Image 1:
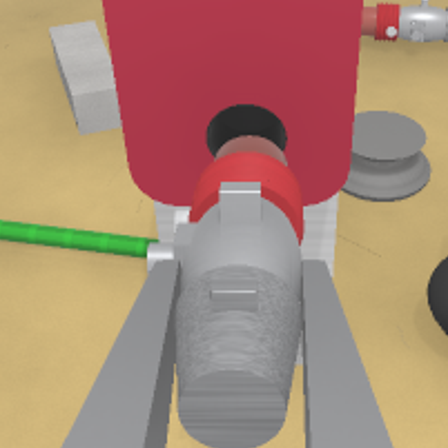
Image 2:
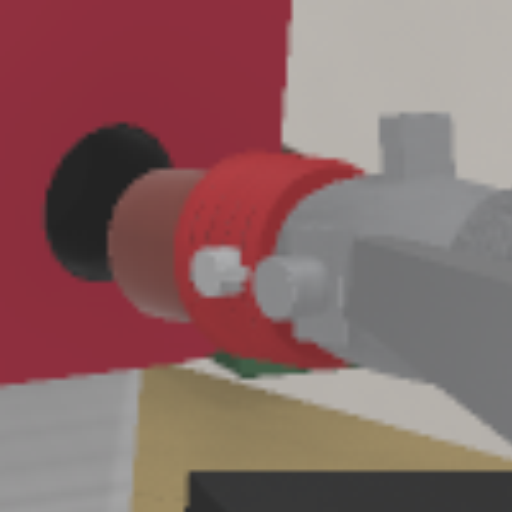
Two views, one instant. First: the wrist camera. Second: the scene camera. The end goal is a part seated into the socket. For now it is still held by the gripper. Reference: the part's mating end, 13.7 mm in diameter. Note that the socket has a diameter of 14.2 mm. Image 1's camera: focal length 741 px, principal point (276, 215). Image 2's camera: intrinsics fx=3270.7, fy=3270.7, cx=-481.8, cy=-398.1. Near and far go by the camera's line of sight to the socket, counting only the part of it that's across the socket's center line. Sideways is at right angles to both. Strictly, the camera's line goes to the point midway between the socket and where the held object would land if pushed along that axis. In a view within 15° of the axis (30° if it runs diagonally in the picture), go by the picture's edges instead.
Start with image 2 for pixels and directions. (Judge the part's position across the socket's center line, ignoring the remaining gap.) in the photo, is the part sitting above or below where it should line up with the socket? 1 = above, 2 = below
2

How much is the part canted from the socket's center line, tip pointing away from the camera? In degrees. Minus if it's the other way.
+5

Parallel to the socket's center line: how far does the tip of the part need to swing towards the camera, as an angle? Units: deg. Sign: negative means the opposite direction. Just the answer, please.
+5

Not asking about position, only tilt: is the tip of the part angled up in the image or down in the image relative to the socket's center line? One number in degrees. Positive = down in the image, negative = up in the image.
+11

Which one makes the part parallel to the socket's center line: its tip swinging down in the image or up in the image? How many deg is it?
Up, 11 degrees

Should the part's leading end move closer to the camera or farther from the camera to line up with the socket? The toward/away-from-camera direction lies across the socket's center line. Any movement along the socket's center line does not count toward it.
Closer

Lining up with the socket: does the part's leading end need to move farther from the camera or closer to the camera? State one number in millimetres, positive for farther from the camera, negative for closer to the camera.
-1.5

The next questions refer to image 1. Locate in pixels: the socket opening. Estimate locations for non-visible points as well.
(246, 138)

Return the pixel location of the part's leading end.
(250, 169)

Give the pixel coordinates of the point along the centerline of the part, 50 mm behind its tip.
(237, 338)

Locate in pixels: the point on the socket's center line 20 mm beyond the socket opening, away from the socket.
(242, 205)

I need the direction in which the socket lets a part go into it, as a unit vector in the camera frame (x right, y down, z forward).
[0.00, -0.64, 0.77]

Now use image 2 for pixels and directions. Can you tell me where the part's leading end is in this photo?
(165, 242)

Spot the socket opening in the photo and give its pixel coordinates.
(110, 203)

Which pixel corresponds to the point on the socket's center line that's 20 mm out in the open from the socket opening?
(246, 265)

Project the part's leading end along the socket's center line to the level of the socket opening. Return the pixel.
(116, 219)

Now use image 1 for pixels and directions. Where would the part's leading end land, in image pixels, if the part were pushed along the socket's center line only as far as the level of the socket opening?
(251, 146)

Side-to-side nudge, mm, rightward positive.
-1.0 mm
